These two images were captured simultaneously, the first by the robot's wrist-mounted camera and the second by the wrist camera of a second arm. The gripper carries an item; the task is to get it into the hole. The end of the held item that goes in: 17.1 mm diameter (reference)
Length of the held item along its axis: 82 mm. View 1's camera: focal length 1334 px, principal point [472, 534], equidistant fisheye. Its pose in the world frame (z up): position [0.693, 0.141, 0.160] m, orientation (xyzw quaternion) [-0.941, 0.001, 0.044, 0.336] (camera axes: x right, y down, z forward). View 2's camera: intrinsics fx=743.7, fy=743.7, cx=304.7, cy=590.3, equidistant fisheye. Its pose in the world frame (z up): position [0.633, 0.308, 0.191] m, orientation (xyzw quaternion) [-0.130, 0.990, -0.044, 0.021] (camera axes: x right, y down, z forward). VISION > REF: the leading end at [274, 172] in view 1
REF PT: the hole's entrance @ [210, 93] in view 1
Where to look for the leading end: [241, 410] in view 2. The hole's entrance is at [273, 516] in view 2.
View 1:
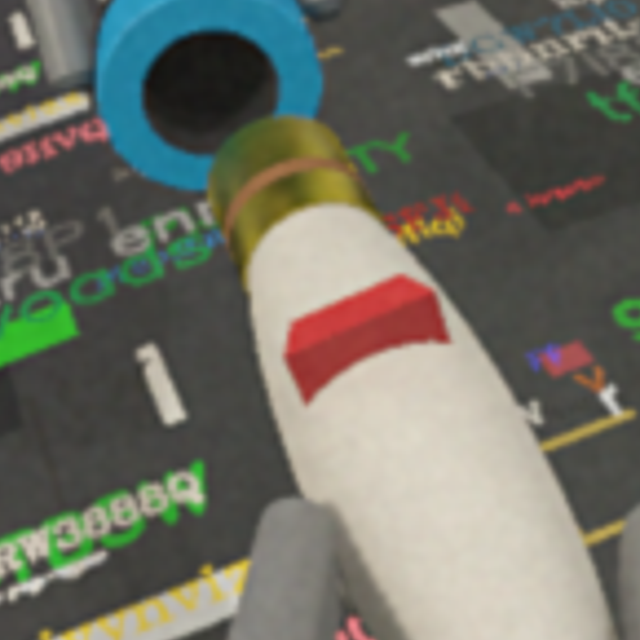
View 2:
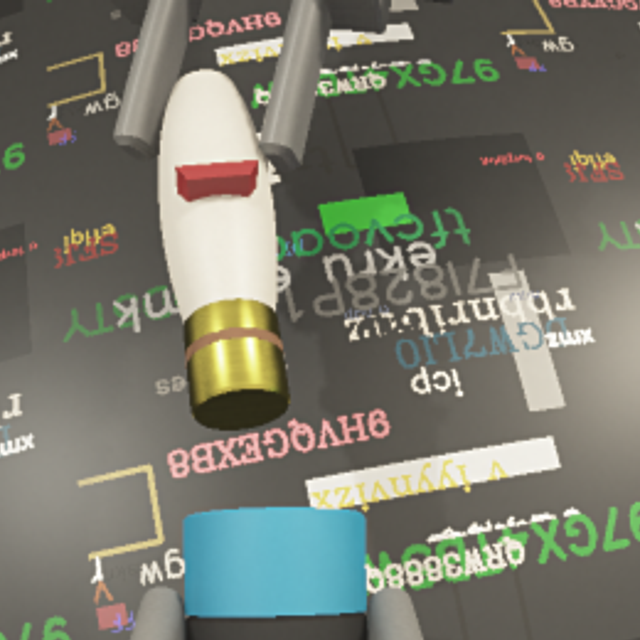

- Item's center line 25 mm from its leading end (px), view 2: [226, 291]
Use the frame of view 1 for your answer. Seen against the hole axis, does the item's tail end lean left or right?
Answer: Right
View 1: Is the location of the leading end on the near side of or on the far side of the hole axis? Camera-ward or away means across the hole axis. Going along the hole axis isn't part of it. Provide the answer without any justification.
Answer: Far side
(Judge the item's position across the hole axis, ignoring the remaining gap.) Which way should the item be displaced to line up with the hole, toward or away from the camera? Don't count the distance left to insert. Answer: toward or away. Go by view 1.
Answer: toward
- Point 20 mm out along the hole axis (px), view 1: [223, 160]
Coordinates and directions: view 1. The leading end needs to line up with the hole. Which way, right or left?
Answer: Left
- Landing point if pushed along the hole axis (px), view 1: [257, 109]
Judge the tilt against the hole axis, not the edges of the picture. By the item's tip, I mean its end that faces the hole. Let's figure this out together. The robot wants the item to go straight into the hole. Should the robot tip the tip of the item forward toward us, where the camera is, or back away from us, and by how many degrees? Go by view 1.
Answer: Back away from us, 11.2 degrees.
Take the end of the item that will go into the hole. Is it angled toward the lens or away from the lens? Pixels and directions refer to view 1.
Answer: Toward the lens
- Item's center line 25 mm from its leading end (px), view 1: [339, 306]
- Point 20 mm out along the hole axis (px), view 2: [271, 396]
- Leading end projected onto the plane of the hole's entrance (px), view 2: [242, 519]
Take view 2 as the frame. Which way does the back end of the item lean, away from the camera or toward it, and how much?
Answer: Away from the camera, 11.8 degrees.
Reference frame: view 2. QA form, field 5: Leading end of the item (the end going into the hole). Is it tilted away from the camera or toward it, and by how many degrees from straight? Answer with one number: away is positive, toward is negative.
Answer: -11.8°
